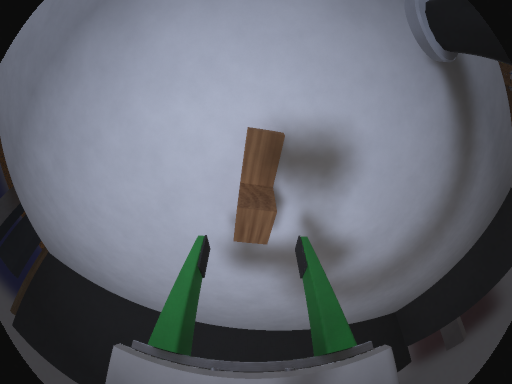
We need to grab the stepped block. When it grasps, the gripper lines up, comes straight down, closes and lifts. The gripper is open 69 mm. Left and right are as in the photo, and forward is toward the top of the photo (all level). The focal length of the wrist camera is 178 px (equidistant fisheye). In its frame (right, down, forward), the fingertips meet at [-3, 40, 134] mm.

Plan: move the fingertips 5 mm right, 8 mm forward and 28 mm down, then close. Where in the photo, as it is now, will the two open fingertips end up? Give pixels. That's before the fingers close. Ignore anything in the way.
[218, 211] and [297, 212]

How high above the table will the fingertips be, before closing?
38 mm

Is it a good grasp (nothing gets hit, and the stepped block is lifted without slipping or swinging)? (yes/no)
yes

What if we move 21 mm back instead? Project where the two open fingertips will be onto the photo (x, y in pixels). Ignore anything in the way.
[213, 257] and [292, 257]

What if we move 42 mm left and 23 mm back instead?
[170, 255] and [243, 260]

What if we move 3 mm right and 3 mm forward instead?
[212, 239] and [301, 239]

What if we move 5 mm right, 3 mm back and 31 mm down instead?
[221, 218] and [295, 218]

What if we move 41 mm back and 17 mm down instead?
[219, 254] and [287, 255]

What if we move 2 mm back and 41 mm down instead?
[217, 210] and [288, 211]

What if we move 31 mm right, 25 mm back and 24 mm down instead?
[249, 240] and [318, 238]

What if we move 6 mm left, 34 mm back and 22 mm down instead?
[213, 246] and [281, 247]
